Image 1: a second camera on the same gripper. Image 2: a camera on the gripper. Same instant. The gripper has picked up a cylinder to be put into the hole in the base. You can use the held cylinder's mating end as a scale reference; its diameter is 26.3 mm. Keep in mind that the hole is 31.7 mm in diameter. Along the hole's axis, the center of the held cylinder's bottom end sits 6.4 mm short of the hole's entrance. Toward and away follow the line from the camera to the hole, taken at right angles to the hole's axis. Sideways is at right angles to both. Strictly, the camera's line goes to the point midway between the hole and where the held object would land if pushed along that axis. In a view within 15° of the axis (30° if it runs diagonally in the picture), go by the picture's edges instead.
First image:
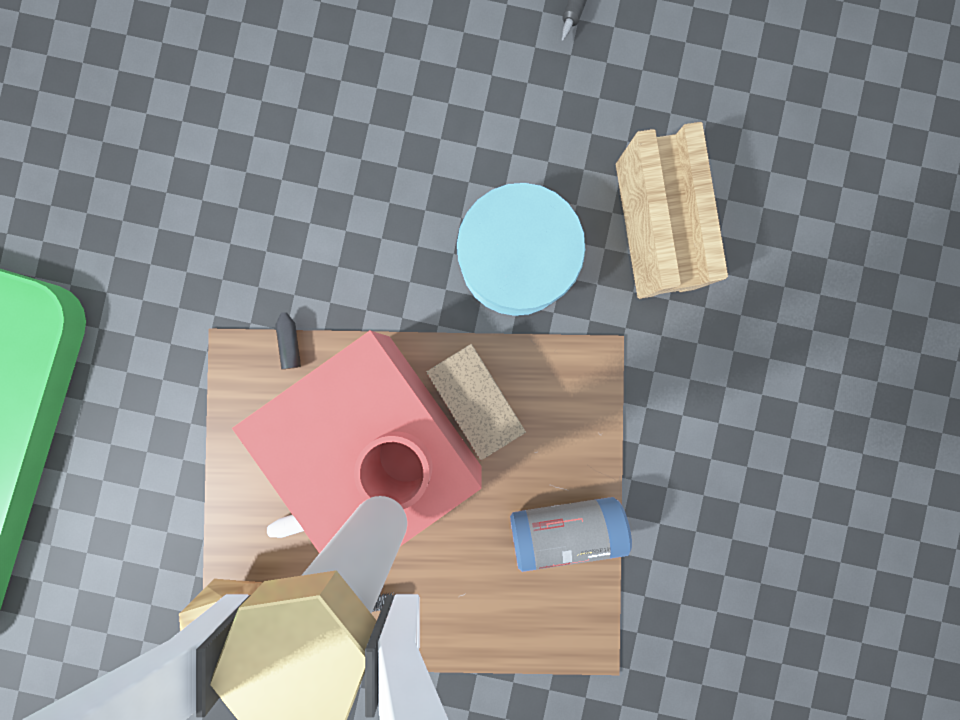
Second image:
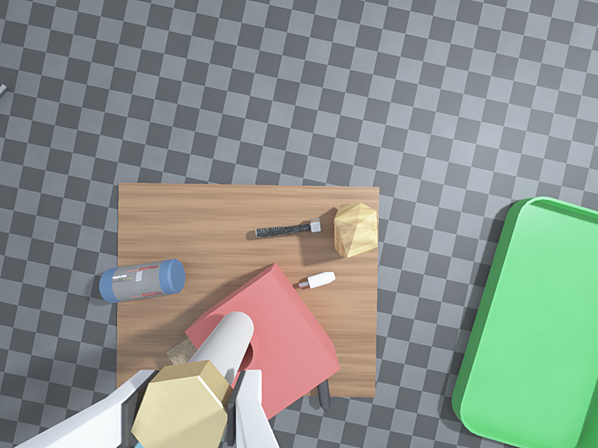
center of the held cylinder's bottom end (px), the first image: [380, 523]
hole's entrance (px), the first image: [391, 473]
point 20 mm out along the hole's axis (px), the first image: [382, 485]
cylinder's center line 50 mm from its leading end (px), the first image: [347, 577]
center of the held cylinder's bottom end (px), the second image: [236, 328]
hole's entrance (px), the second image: [233, 353]
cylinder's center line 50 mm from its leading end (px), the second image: [216, 362]
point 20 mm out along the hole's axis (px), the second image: [226, 366]
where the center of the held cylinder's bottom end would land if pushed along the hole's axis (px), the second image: [238, 325]
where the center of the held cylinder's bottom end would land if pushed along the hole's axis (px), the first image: [383, 518]
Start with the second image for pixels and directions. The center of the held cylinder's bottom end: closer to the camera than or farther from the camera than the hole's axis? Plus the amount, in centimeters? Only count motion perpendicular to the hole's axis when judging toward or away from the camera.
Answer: closer, 2.16 cm
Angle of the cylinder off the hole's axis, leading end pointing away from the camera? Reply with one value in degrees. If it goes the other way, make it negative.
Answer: 0
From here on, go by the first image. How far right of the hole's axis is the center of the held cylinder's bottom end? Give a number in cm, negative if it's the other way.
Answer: -0.42
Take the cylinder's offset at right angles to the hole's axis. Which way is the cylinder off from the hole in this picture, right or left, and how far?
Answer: Left, 4.2 mm
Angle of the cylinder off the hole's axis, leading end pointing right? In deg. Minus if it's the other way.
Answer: 0
